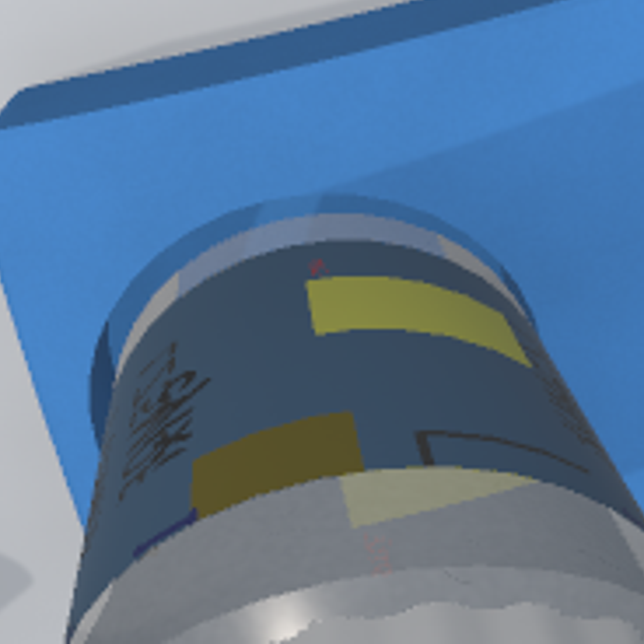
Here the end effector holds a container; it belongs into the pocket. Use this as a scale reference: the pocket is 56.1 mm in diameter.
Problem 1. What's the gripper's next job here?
Move the container 2 mm away from the camera. Then guide it straight in.
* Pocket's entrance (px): [319, 403]
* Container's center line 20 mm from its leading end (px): [343, 490]
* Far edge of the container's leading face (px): [350, 549]
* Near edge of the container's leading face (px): [302, 227]
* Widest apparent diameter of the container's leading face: 388 px
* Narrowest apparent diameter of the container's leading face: 324 px
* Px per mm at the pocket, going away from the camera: 6.9
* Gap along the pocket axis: 4 mm
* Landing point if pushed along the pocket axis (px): [325, 386]
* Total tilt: 0.4°
